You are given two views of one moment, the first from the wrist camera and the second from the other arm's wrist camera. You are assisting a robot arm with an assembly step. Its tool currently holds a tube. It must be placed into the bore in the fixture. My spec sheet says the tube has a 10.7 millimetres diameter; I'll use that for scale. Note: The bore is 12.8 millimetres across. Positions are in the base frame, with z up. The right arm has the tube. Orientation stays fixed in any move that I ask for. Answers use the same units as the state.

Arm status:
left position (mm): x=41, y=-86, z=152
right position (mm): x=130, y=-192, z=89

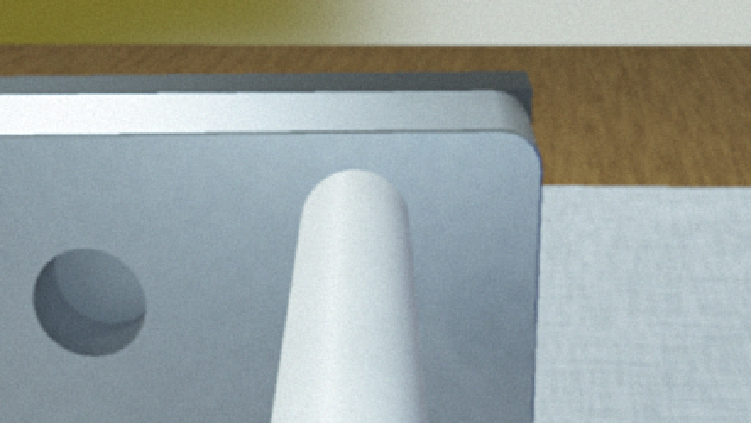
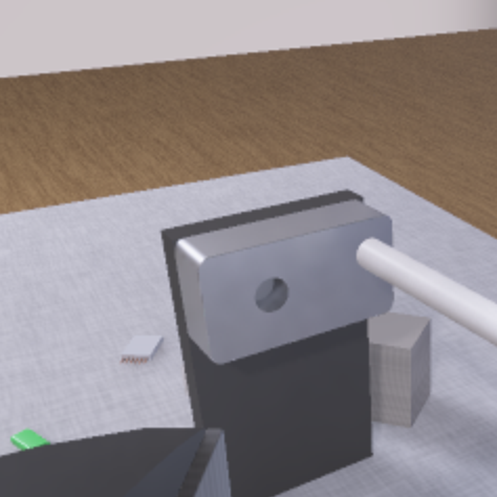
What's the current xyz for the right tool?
x=130, y=-192, z=89
